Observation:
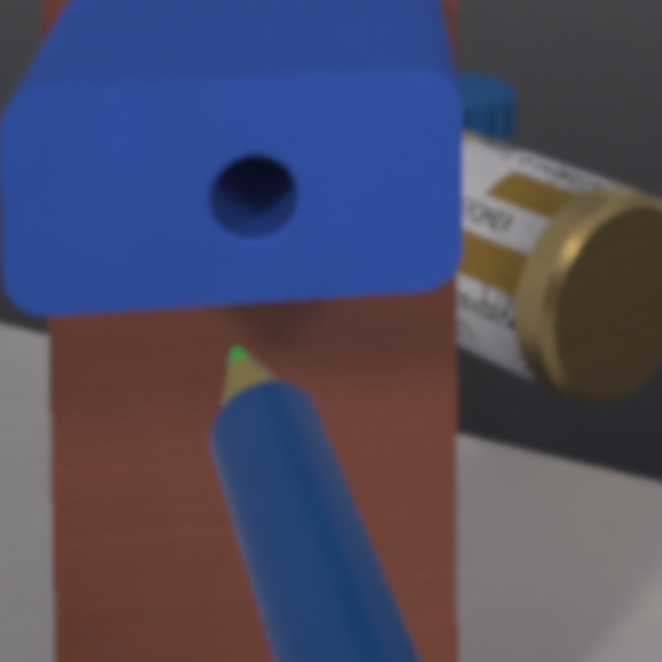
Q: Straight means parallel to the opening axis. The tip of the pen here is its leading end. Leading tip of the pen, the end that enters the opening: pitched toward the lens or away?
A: Toward the lens
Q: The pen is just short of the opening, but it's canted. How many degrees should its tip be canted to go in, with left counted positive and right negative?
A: -12.4°
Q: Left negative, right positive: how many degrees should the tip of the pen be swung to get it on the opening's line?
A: 12.4°
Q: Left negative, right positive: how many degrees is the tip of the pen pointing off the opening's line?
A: -12.4°
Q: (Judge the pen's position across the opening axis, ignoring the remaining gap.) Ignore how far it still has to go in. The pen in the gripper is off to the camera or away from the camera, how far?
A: To the camera, 1 mm.
